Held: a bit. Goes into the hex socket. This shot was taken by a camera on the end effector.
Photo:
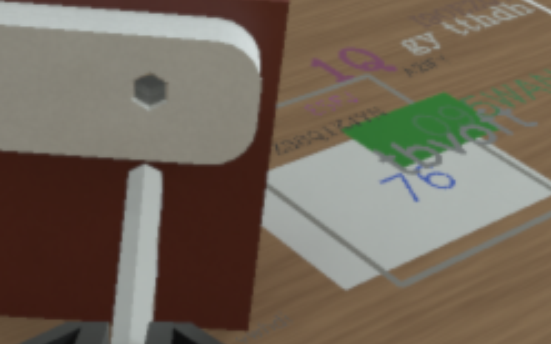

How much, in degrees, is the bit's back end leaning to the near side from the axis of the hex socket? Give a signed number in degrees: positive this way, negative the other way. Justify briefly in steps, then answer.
If it were straight, the bit would be seen about 33° from end-on
It's seen about 33° from end-on
Its back end leans 33 - 33 = 0°
Answer: 0

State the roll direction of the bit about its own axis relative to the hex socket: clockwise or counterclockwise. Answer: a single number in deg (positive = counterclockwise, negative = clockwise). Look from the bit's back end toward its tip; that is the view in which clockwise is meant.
+4

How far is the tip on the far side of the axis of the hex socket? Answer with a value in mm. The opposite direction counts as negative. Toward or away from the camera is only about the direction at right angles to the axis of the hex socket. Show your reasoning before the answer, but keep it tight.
Tip at (145, 178), hex socket at (149, 91)
Gap along the axis ≈ 25.6 mm
Pushed straight in, it lands at (154, 70)
Its miss has a component of 21.4 px to the near side
Scale that way ≈ 6.89 px/mm
Offset = 21.4 / 6.89 = 3.1 mm
Answer: -3.1
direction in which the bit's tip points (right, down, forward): [-0.01, -0.66, 0.75]
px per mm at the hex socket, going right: 7.6
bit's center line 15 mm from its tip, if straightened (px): (138, 258)
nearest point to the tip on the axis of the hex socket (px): (140, 201)
